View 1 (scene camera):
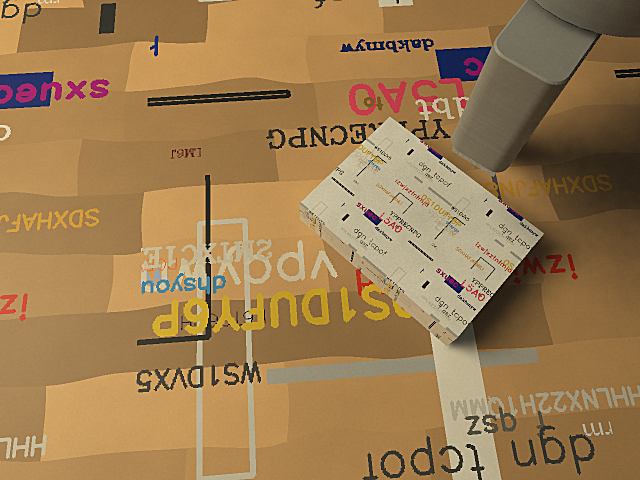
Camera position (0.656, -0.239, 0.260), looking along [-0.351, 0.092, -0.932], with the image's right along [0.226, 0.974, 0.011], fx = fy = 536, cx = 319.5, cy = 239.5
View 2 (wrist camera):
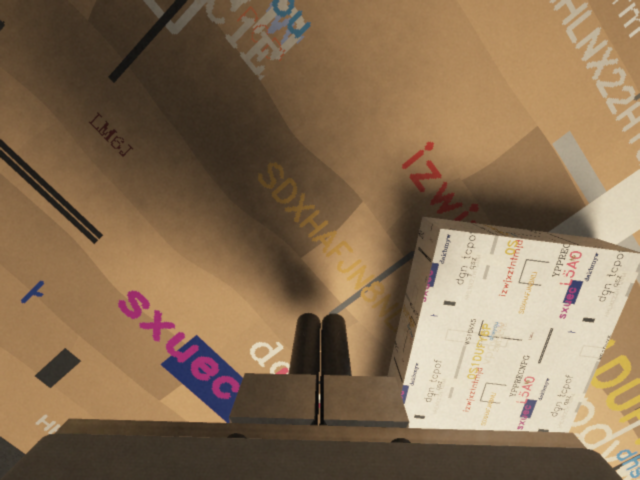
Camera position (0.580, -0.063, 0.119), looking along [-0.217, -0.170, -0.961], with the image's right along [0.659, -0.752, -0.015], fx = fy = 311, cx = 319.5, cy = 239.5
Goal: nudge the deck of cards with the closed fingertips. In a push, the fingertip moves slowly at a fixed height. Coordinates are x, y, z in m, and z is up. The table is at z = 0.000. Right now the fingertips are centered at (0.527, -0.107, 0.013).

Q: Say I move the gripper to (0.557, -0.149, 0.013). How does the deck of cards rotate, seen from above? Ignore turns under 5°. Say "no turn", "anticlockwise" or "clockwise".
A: no turn
